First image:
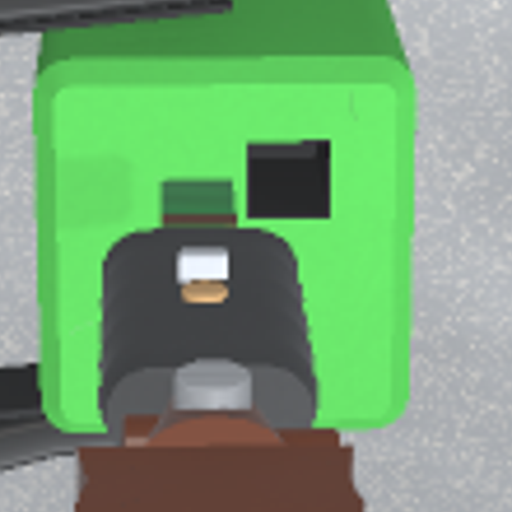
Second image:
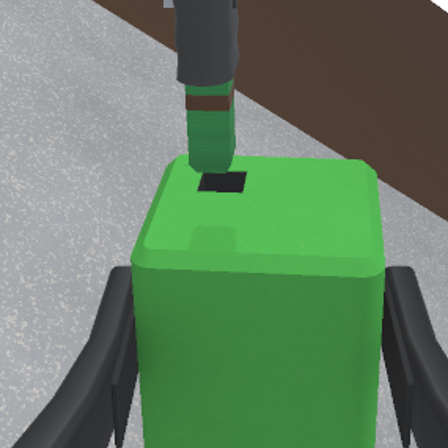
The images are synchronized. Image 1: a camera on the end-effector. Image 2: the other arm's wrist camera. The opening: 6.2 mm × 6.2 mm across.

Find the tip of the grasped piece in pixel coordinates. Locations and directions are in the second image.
(213,166)
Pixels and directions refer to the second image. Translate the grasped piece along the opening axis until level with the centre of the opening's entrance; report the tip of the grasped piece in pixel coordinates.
(214,207)
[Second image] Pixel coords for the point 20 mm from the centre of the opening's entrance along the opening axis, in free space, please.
(219,46)
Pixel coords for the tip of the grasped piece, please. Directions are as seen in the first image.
(195,207)
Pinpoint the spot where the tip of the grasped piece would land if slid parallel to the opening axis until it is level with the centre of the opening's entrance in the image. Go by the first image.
(194,179)
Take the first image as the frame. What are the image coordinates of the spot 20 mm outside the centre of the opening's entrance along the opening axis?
(305,279)
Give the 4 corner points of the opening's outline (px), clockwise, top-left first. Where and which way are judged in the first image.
(249,142), (329,141), (328,217), (249,218)
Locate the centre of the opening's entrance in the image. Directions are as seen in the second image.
(222,181)
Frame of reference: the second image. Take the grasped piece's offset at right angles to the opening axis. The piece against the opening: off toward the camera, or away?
toward the camera
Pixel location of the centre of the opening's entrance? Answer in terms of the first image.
(289,180)
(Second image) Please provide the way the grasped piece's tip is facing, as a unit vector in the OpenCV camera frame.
[0.02, 0.93, 0.36]
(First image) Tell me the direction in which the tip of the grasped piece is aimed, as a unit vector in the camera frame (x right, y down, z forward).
[-0.02, -0.30, 0.95]
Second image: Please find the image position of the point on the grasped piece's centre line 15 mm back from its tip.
(208,57)
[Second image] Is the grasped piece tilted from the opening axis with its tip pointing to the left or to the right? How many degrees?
0.7° right
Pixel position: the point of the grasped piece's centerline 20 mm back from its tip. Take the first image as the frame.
(202,309)
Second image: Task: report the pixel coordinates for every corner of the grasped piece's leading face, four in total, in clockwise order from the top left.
(200,159), (229,160), (226,173), (196,172)
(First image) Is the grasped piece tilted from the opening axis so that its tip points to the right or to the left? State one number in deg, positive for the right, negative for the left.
-0.2
